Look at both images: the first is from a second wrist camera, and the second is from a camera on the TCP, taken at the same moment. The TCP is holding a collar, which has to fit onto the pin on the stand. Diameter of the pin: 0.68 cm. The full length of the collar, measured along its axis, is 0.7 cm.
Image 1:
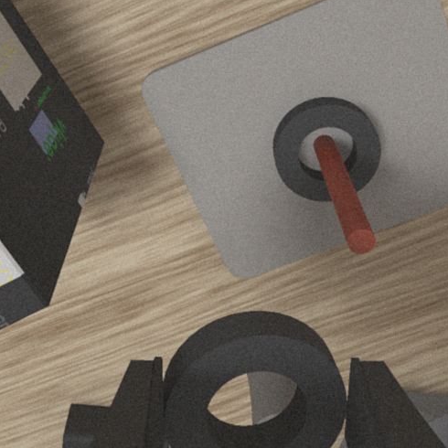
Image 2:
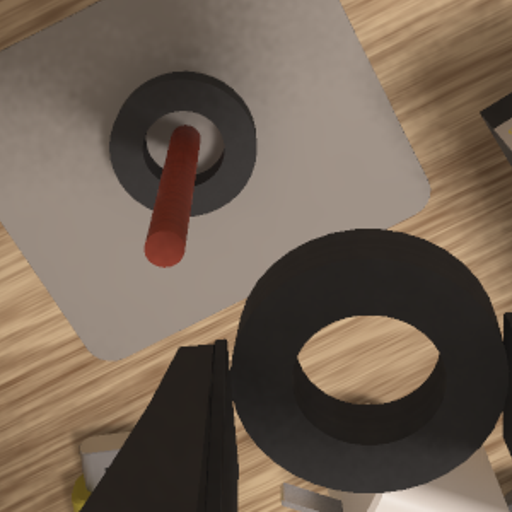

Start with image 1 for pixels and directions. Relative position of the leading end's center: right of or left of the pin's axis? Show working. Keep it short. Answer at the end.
Leading end at [249, 385], pin at [361, 241]
Gap along the axis ≈ 42.5 mm
Pushed straight on, it lands at [239, 258]
Its miss has a component of 122.8 px left
Scale that way ≈ 4.19 px/mm
Offset = 122.8 / 4.19 = 29.3 mm
Answer: Left
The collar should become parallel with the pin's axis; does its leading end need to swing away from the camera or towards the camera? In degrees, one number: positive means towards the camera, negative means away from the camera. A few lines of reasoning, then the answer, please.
Leading end at [249, 385]
10 mm back along its center line: [259, 425]
If it were straight, that would be at [252, 427]
The difference has a component of 0.6 px towards the camera
At about 4.62 px/mm, that's 0.6 / 4.62 = 0.1 mm
Its back end leans asin(0.1 / 10) = 1° that way, so its leading end points away from the camera
Answer: +1
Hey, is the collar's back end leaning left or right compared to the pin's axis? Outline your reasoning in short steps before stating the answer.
Leading end at [249, 385]
10 mm back along its center line: [259, 425]
If it were straight, that would be at [252, 427]
The difference has a component of 7.1 px right
At about 5.8 px/mm, that's 7.1 / 5.8 = 1.2 mm
Its back end leans asin(1.2 / 10) = 7° that way, so its leading end points left
Answer: Right
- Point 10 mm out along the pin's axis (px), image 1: [370, 265]
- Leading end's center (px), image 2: [368, 344]
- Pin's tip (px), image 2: [164, 249]
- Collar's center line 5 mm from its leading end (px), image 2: [368, 369]
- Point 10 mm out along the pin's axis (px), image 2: [159, 277]
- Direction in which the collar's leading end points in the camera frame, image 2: [0.01, -0.33, 0.94]
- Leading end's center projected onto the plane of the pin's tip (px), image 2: [334, 208]
